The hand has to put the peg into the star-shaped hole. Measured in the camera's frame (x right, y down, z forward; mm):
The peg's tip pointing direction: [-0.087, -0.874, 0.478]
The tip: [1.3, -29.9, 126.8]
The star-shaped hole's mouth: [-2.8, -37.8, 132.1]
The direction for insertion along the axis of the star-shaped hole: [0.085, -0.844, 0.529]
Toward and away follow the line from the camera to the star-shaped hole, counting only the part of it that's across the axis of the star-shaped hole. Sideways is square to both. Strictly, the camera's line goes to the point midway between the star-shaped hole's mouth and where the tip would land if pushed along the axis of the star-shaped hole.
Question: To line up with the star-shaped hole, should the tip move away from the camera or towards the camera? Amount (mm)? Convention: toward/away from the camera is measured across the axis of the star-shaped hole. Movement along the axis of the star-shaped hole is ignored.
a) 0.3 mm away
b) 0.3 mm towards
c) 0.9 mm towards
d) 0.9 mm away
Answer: d
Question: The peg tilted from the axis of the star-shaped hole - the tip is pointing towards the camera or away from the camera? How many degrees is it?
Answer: Towards, 2°
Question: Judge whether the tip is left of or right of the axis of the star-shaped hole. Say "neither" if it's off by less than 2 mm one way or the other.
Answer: Right
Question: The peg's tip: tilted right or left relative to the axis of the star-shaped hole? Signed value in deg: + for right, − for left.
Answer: -10
